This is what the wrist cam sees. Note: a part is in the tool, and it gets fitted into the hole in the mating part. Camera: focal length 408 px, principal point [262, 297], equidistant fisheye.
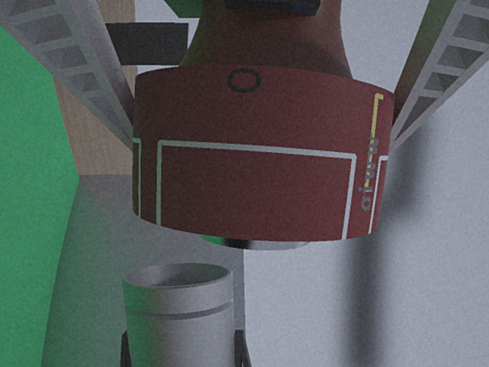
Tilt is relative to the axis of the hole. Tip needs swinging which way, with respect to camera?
Toward the camera.
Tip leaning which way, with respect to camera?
Away from the camera.
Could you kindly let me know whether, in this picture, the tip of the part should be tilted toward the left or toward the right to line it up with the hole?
The tip should be tilted toward the right.
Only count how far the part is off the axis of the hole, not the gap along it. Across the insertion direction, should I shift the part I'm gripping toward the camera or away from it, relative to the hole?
I should shift it away from the camera.
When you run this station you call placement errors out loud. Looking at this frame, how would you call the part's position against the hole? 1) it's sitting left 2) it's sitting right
2
